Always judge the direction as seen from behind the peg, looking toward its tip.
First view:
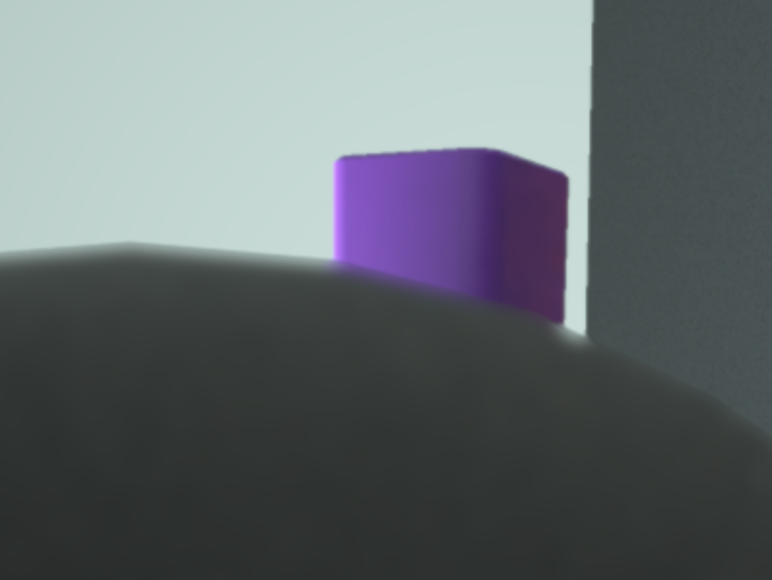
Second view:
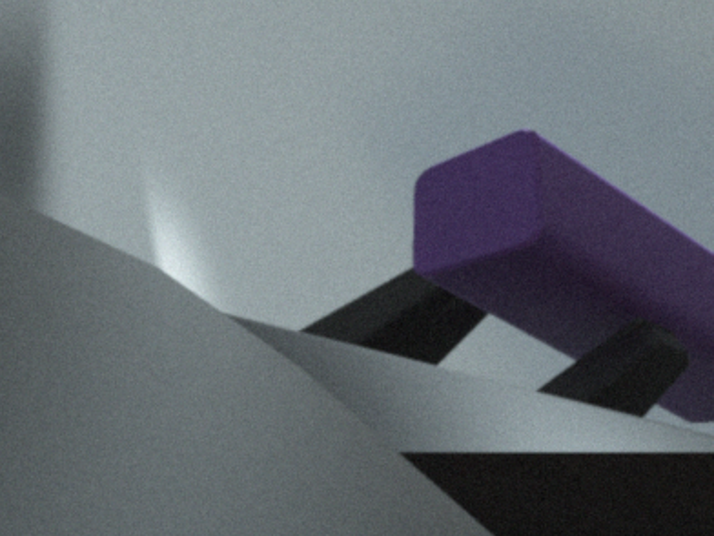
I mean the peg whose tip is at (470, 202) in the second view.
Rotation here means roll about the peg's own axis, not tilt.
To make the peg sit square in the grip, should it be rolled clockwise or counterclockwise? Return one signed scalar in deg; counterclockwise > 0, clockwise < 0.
-27
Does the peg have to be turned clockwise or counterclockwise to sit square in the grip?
clockwise
